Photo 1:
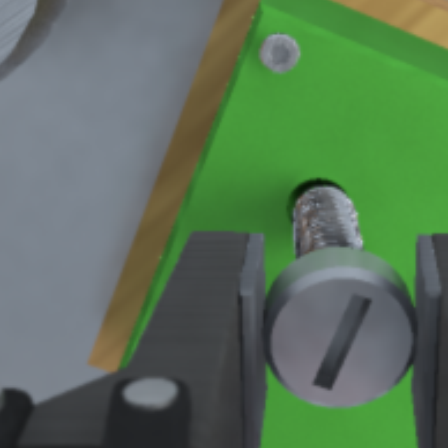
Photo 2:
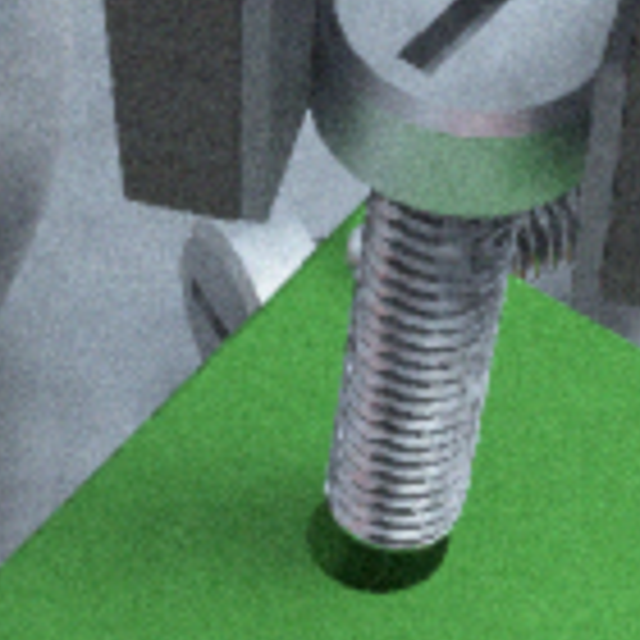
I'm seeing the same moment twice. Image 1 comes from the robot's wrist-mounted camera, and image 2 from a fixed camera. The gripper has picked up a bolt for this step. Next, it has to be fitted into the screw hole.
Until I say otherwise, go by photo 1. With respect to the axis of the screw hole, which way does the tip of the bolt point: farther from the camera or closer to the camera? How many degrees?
1 degree farther
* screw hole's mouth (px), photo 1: (318, 208)
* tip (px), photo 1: (324, 214)
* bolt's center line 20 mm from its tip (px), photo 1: (330, 264)
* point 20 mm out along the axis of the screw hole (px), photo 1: (316, 257)
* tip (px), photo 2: (394, 498)
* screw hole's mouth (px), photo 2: (378, 536)
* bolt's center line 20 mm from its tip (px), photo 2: (428, 296)
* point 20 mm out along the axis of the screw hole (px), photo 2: (391, 336)
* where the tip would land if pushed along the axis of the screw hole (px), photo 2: (391, 535)
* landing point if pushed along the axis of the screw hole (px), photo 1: (324, 206)
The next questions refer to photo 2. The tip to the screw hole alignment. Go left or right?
left
